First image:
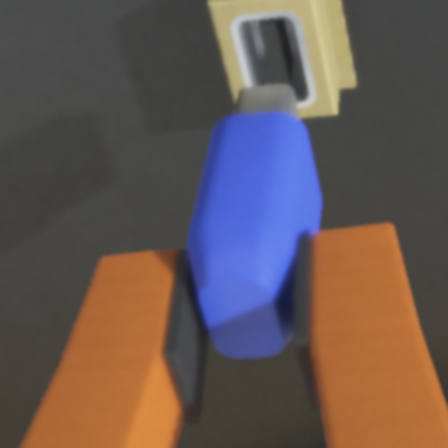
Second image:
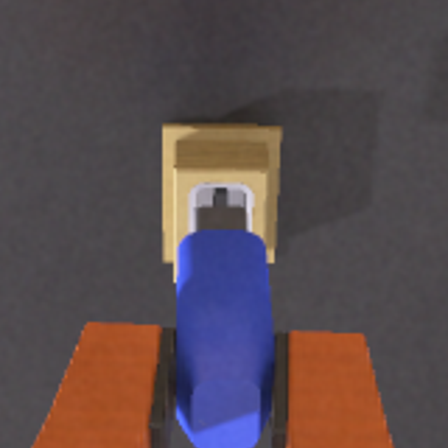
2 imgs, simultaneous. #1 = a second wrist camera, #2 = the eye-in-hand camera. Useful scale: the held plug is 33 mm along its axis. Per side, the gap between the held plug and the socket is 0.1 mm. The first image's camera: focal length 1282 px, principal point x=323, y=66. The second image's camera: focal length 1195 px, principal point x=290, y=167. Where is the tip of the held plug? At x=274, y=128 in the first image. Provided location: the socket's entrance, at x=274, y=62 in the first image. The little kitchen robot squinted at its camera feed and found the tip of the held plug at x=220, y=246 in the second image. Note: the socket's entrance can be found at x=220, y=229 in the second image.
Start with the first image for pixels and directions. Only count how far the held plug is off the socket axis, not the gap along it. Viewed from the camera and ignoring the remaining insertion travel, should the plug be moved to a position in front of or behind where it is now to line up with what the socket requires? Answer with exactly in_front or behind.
in_front
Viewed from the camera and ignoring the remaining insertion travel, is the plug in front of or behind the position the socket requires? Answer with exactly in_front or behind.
behind
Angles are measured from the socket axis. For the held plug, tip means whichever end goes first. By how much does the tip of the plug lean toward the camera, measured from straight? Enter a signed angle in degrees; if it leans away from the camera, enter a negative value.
-2°
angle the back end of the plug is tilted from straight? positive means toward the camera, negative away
+2°
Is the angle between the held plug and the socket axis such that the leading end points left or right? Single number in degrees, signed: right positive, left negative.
2
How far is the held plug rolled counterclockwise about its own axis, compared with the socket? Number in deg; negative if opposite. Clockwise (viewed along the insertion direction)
0
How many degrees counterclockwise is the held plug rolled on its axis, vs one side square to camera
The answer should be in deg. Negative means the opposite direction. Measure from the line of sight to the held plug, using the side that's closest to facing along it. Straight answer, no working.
18
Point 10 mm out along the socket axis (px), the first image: x=267, y=110
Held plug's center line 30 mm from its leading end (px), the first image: x=245, y=300
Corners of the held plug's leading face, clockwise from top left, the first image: x=236, y=86, x=292, y=82, x=311, y=168, x=257, y=171
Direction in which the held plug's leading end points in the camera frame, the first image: [0.08, -0.60, 0.80]
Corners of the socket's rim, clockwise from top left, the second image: x=195, y=187, x=247, y=188, x=244, y=268, x=194, y=268
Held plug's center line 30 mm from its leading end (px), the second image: x=225, y=399
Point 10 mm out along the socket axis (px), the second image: x=220, y=269
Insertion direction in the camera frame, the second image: [-0.05, -0.53, 0.85]
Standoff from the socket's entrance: 9 mm
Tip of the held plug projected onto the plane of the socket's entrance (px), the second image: x=220, y=209
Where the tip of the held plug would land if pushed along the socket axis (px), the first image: x=280, y=82
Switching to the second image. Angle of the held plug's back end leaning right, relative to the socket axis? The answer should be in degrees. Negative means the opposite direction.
1
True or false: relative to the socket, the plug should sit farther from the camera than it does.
True
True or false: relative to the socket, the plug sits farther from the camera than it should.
False
